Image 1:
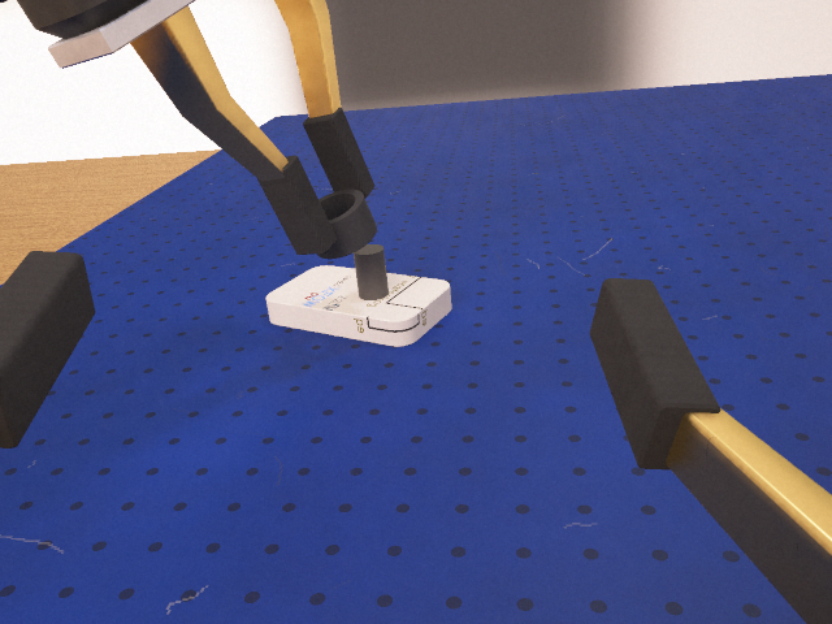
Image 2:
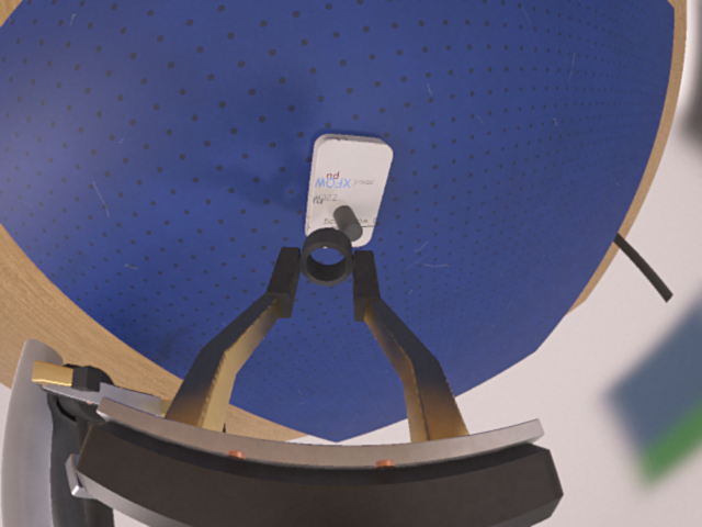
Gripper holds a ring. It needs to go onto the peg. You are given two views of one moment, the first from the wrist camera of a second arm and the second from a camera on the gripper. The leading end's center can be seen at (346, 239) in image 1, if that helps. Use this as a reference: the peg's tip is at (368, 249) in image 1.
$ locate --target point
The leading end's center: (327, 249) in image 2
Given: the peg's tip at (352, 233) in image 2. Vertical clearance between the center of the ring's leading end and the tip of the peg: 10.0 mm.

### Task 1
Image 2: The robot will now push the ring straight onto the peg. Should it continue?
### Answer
Not yet. Tilt the ring's back end 12° right and 14° away from the camera, pivoting on its leading end. Move the ring 15.4 mm right and 5.5 mm away from the camera. Then push it straight on.
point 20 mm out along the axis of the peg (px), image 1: (362, 201)
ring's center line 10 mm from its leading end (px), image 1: (336, 217)
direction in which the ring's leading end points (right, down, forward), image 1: [0.34, 0.76, 0.55]
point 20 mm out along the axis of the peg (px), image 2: (364, 257)
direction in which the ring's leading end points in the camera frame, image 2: [-0.02, -0.57, 0.82]
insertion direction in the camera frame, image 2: [-0.29, -0.67, 0.68]
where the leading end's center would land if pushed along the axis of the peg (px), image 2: (323, 237)
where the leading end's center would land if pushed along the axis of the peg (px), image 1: (349, 263)

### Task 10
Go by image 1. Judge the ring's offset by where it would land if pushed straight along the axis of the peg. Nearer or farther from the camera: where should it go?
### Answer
farther

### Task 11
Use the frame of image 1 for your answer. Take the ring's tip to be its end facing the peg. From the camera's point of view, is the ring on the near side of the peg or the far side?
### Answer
The near side.

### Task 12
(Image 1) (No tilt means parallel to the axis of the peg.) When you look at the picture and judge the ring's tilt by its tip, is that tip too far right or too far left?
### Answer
The tip is too far right.

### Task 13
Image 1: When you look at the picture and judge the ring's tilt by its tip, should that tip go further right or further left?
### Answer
The tip should go further left.
